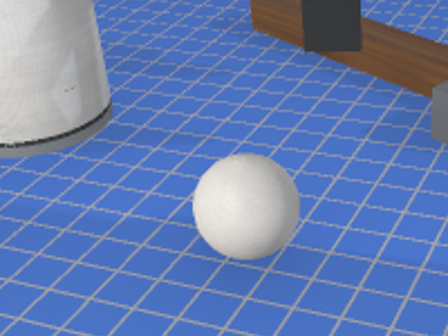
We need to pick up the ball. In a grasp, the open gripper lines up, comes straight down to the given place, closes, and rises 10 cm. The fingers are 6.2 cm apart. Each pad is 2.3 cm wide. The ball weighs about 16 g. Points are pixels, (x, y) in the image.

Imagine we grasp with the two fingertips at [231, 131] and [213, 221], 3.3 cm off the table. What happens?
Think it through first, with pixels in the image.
Way in: clear.
The fingers overlap it by 0.4 cm from their tips.
They meet a corner or a slope.
That's too steep for friction to hold.
Answer: It slips out of the fingers as they lift.
